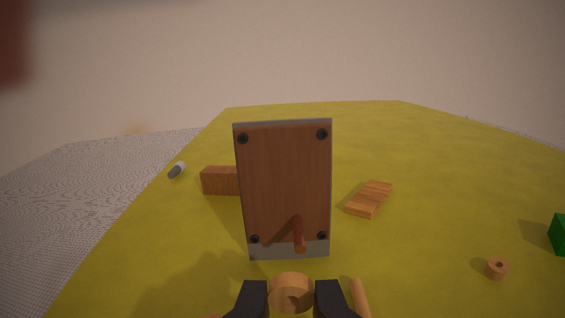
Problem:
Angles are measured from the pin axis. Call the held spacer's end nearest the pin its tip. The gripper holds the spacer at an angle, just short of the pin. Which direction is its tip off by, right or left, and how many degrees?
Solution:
Right, 4 degrees

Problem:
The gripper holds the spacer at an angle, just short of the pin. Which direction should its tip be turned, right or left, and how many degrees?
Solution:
Left, 4 degrees

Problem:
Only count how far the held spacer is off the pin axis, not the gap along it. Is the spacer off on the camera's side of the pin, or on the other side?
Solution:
the camera's side

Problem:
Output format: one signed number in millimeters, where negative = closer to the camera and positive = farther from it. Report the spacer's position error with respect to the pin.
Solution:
-5.7

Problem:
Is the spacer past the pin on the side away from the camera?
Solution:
No

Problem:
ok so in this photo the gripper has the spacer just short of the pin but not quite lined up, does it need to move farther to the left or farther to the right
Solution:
farther to the right
